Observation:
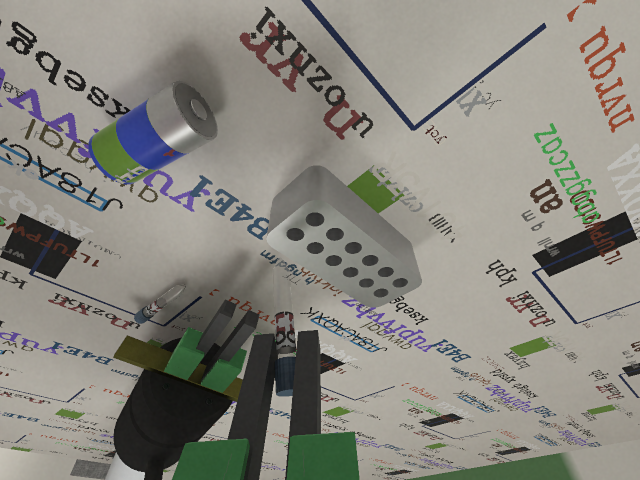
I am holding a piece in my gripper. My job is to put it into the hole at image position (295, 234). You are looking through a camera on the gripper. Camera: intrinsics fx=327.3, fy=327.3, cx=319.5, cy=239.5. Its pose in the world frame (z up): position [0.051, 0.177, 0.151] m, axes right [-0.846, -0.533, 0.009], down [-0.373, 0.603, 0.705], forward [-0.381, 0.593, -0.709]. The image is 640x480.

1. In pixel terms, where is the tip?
(280,258)

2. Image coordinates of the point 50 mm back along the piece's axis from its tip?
(286,357)

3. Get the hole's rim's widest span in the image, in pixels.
18 px

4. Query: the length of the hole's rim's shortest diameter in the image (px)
13 px

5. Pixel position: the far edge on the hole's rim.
(294,240)

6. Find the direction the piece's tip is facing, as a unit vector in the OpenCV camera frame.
[-0.13, -0.78, 0.61]

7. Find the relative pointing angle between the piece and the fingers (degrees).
27°

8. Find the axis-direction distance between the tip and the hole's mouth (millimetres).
10.1 mm

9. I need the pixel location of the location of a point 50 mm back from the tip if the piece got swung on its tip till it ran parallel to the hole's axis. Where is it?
(270,352)

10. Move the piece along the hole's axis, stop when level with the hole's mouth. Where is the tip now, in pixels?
(281,244)

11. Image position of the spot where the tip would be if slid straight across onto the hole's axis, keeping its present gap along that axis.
(294,248)

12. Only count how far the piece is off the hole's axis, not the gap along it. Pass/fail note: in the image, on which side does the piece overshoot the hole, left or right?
Left

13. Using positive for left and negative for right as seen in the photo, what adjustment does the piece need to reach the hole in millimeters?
-6.6 mm

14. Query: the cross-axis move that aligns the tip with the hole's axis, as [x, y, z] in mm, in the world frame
[-2.7, -9.9, 0.0]

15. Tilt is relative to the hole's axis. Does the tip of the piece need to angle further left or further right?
Further right

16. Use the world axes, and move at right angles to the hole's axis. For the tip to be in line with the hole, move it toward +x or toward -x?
-x

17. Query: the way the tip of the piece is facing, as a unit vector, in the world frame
[0.17, -0.04, -0.98]

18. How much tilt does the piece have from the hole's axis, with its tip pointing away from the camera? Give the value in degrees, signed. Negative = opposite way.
-6

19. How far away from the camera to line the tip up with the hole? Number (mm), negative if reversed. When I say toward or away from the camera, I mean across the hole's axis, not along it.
-7.9

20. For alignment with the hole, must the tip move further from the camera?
No
